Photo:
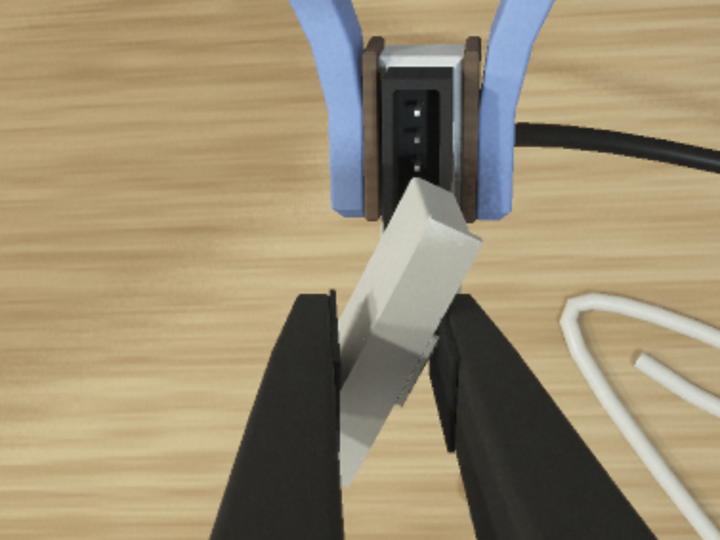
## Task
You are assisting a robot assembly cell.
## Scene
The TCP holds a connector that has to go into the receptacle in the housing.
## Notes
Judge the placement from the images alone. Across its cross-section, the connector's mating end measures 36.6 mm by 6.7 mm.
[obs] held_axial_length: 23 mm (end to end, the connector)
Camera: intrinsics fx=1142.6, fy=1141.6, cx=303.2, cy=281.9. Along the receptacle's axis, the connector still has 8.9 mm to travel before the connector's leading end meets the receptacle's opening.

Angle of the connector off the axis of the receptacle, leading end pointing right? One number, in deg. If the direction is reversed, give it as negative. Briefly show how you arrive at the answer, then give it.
Leading end at [377, 293]
20 mm back along its center line: [386, 349]
If it were straight, that would be at [361, 348]
The difference has a component of 24.6 px right
At about 7.72 px/mm, that's 24.6 / 7.72 = 3.2 mm
Its back end leans asin(3.2 / 20) = 9° that way, so its leading end points left
So: -9
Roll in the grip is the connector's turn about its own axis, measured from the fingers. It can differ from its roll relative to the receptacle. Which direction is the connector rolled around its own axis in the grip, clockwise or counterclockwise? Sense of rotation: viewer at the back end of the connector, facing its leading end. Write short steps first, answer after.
Across its leading end, its midline runs from [356, 284] to [397, 302]
Square in the fingers, that would run from [354, 293] to [400, 293]
So it's rolled about 25° clockwise
So: Clockwise
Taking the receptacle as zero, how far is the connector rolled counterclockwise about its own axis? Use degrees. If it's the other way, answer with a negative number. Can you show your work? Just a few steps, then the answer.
Across its leading end, its midline runs from [356, 284] to [397, 302]
Matched to the receptacle, that would run from [354, 294] to [400, 293]
So it's rolled about 27° clockwise
So: -27
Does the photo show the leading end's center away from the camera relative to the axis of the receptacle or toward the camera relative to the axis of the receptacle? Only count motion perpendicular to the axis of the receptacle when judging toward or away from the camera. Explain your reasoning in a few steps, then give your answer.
Leading end at [377, 293], receptacle at [415, 212]
Gap along the axis ≈ 8.9 mm
Pushed straight in, it lands at [383, 273]
Its miss has a component of 67.6 px away from the camera
Scale that way ≈ 6.24 px/mm
Offset = 67.6 / 6.24 = 10.8 mm
So: Away
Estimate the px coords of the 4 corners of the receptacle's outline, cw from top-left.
[392, 89], [440, 89], [437, 326], [392, 324]
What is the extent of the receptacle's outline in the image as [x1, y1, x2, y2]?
[392, 89, 440, 326]
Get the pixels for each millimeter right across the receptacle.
6.7
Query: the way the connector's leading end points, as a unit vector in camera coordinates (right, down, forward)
[0.00, -0.35, 0.94]
